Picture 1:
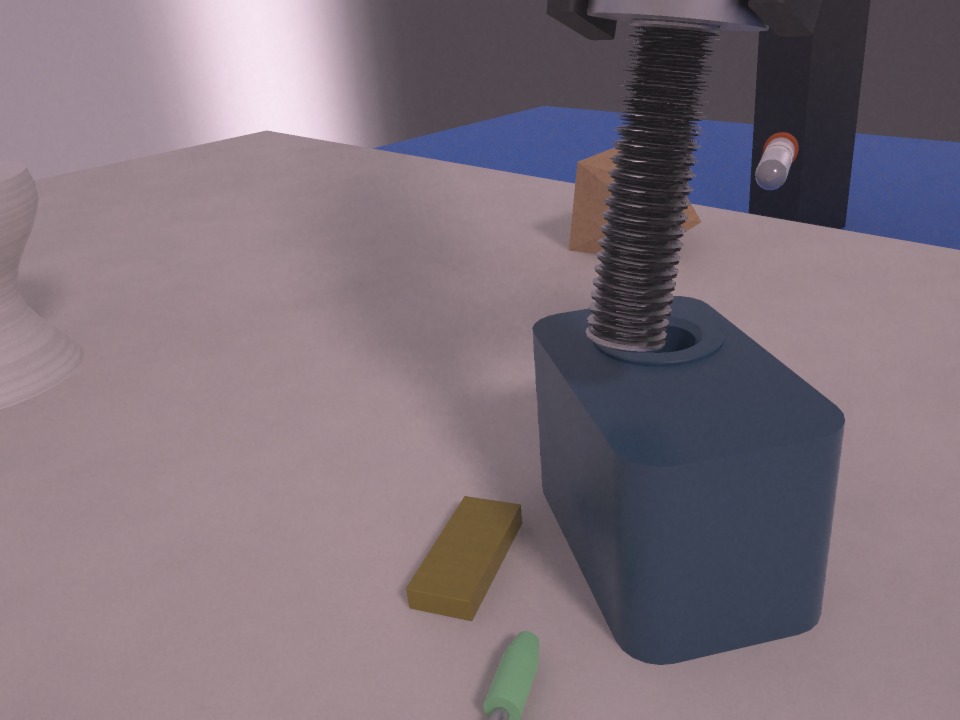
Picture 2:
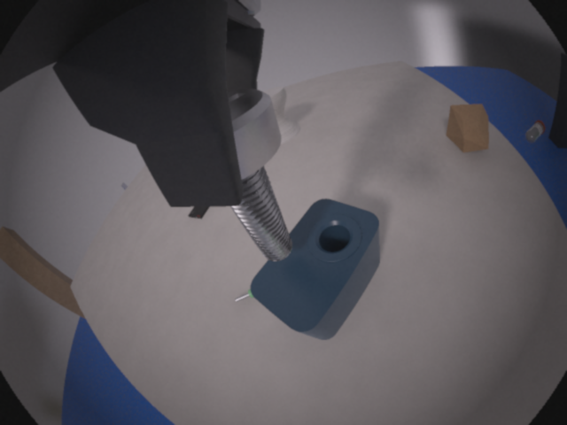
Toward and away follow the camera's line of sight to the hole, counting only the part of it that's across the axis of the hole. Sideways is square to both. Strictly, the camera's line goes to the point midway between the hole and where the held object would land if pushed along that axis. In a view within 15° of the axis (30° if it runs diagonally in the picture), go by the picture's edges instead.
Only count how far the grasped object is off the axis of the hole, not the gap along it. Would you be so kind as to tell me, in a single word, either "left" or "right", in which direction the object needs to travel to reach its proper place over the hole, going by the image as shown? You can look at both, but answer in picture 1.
right
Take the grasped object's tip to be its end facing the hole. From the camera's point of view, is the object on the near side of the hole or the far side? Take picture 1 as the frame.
The near side.
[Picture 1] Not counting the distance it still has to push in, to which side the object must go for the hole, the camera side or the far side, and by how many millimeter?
To the far side, 33.4 mm.
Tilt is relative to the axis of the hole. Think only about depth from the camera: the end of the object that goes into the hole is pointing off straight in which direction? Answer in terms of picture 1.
Toward the camera
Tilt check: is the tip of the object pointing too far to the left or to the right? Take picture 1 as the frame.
left
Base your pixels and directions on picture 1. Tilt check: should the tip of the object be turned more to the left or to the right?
right
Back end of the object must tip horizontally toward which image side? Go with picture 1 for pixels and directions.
Left
